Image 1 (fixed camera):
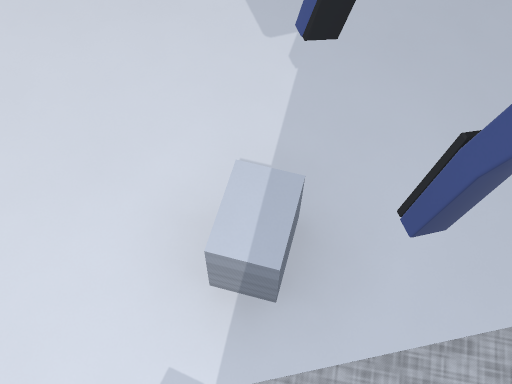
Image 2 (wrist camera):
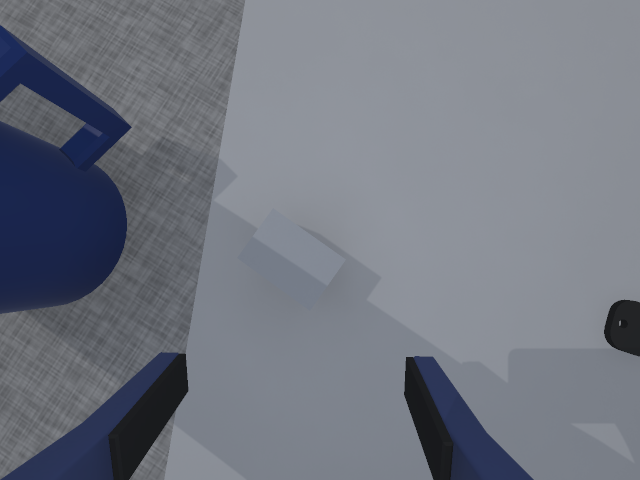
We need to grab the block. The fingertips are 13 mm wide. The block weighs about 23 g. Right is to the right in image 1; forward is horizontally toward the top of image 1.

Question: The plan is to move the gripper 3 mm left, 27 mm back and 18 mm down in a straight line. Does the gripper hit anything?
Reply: No.
